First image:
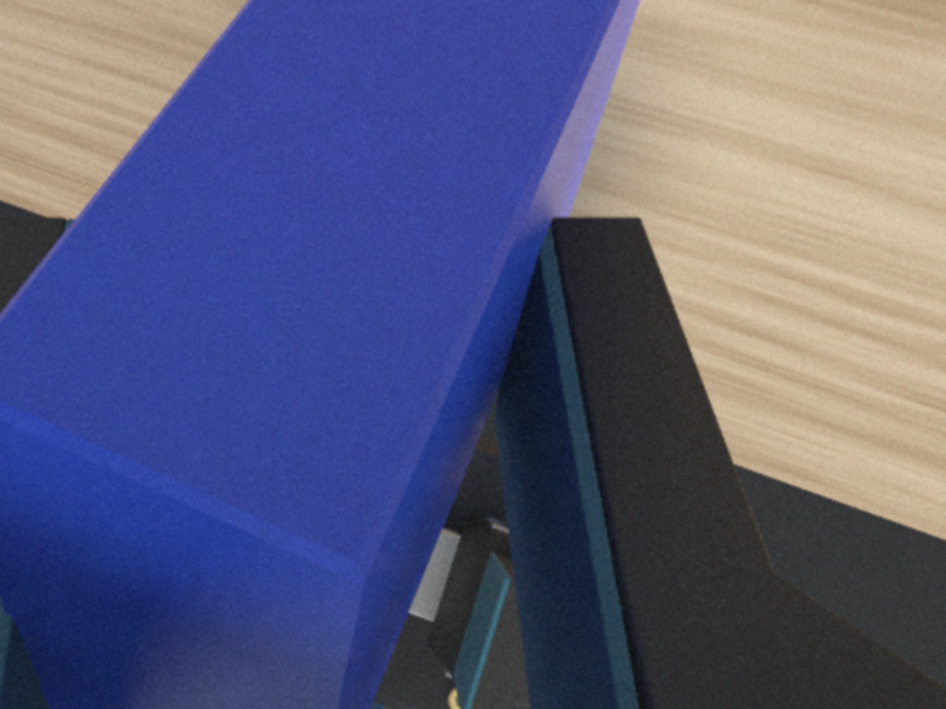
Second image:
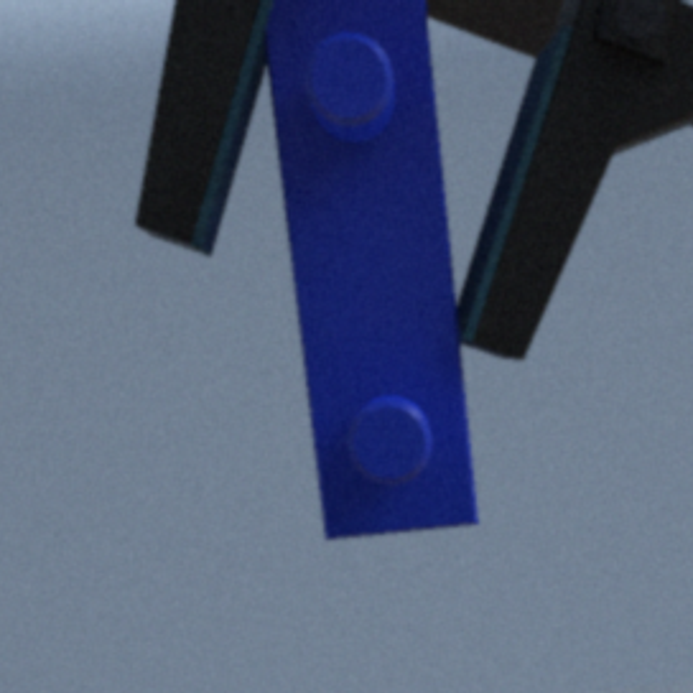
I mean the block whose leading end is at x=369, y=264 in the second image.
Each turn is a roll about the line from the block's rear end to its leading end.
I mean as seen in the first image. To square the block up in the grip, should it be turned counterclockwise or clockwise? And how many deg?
24.3° counterclockwise
